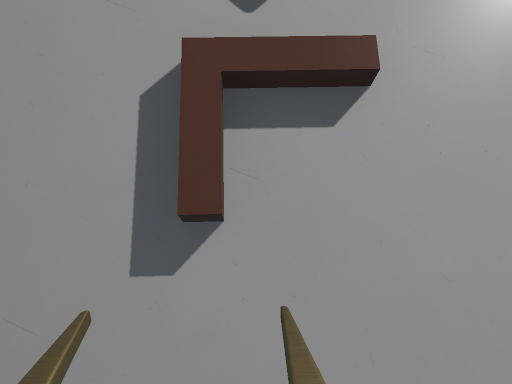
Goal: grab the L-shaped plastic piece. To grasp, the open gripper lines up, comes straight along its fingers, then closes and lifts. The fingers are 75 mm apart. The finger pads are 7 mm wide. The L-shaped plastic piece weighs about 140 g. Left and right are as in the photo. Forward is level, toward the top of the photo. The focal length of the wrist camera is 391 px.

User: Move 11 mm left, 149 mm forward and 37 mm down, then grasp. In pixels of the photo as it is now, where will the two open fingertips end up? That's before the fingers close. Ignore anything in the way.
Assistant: [125, 47] and [253, 46]

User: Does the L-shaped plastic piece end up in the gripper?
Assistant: No.

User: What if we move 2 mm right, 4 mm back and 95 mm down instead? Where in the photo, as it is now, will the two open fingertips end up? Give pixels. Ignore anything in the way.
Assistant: [151, 316] and [271, 314]

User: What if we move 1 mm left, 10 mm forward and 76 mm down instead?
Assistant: [140, 293] and [268, 290]

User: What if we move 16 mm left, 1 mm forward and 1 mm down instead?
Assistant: [50, 314] and [240, 309]

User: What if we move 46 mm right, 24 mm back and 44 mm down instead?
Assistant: [214, 364] and [367, 360]
